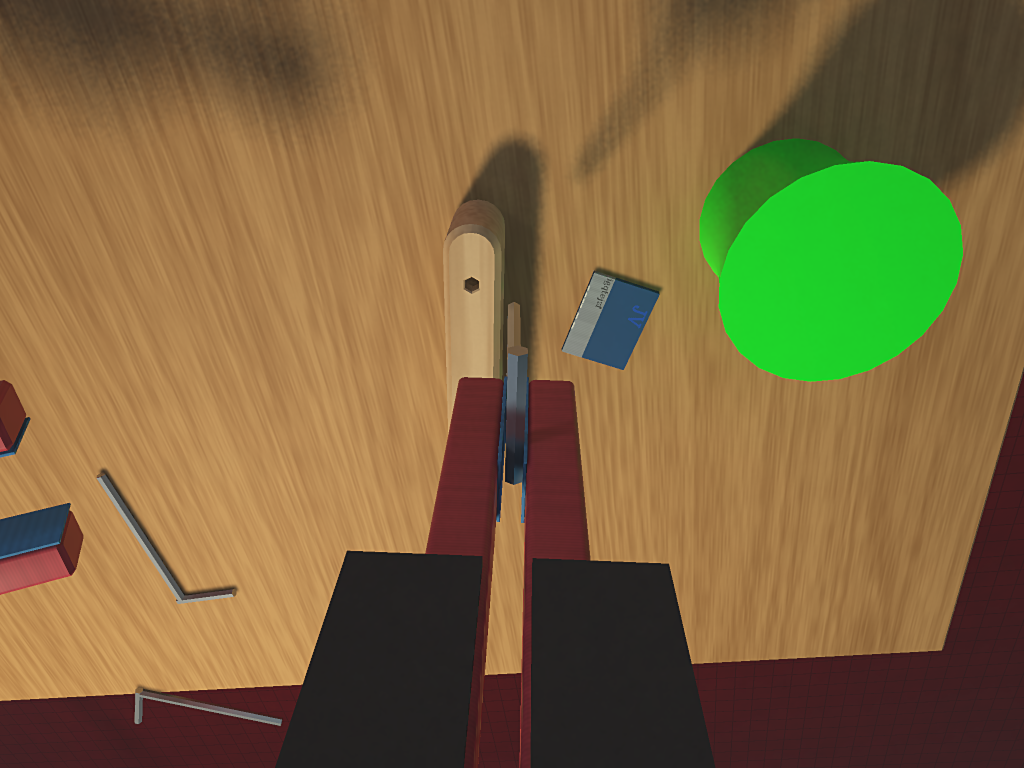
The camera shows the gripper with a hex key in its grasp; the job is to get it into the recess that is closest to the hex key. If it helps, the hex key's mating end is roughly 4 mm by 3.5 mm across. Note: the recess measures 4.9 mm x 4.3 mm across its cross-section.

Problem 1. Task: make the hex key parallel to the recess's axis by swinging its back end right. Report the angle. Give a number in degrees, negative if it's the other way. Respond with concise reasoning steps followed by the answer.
Tip at (513, 307)
50 mm back along its center line: (513, 400)
If it were straight, that would be at (506, 400)
The difference has a component of 7.0 px right
At about 4.4 px/mm, that's 7.0 / 4.4 = 1.6 mm
Its back end leans asin(1.6 / 50) = 2° that way, so its tip points left
Answer: -2
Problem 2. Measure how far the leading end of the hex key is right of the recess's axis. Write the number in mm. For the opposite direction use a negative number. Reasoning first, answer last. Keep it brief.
Tip at (513, 307), recess at (471, 284)
Gap along the axis ≈ 11.6 mm
Pushed straight in, it lands at (515, 291)
Its miss has a component of 43.9 px right
Scale that way ≈ 3.3 px/mm
Offset = 43.9 / 3.3 = 13.3 mm
Answer: 13.3
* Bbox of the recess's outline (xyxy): [464, 277, 478, 292]
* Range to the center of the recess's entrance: 21.0 cm
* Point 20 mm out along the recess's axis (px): (465, 313)
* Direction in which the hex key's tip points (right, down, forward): [0.00, -0.52, 0.86]
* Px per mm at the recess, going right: 3.3
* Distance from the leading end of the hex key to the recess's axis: 13.3 mm
